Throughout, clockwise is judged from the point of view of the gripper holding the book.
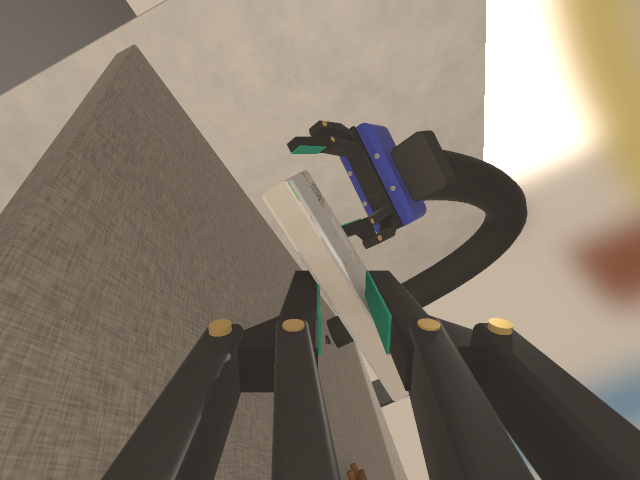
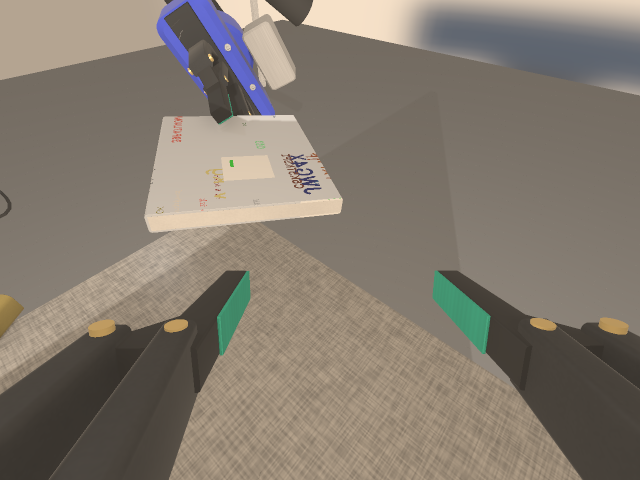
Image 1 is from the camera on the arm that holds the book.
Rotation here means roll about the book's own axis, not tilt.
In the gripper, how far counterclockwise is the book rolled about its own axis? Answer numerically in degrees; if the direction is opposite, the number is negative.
+31
